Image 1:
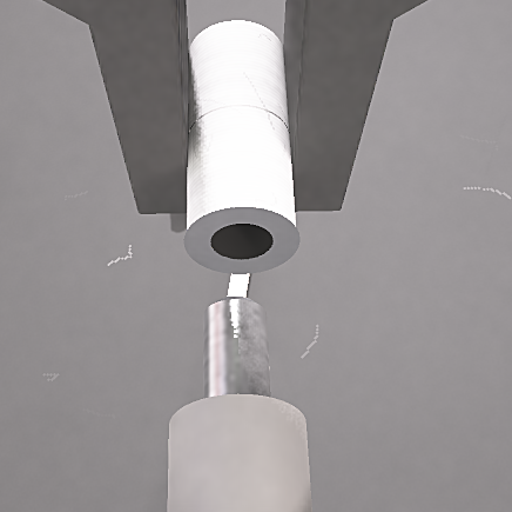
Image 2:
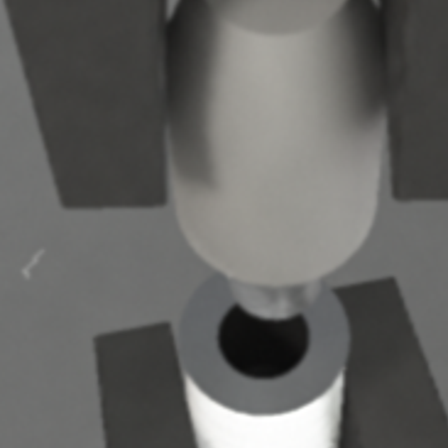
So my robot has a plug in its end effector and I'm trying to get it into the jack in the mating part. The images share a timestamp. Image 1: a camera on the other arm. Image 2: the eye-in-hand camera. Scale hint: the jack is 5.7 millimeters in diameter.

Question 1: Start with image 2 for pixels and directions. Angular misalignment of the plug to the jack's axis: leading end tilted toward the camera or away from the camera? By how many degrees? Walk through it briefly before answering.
Leading end at (275, 282)
30 mm back along its center line: (275, 5)
If it were straight, that would be at (275, 5)
The difference has a component of 0.0 px away from the camera
At about 17.94 px/mm, that's 0.0 / 17.94 = 0.0 mm
Its rear end leans asin(0.0 / 30) = 0° that way
Final answer: 0°
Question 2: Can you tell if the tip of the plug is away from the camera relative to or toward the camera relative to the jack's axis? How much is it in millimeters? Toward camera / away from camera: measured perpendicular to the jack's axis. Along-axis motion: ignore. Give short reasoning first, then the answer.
Image 2: leading end at (275, 282), jack at (263, 337)
Image 1: leading end at (234, 307), jack at (241, 241)
Let g be the gap along the axis, d the offset away from image 2's camera, and s the offset to the right in image 2
s ≈ 0.7 mm
In image 2 it looks 3.2 mm out along the axis: 0.41 g + 0.91 d - 0.01 s = 3.2
In image 1 it looks 5.7 mm out along the axis: 0.82 g + 0.56 d - 0.14 s = 5.7
Solving: g = 6.7 mm, d = 0.5 mm
Final answer: away, 0.5 mm
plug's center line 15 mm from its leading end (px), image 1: (238, 474)
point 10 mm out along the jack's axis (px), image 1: (244, 338)
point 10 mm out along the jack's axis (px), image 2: (263, 265)
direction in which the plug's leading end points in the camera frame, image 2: [0.03, 0.50, 0.86]
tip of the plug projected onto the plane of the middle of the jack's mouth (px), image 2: (275, 329)
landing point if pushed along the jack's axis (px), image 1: (233, 243)
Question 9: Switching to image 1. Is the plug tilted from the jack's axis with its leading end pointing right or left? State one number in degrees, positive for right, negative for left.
0
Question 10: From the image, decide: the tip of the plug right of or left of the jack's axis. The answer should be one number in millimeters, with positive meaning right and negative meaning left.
-0.8
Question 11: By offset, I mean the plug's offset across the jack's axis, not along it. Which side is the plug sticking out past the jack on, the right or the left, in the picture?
left
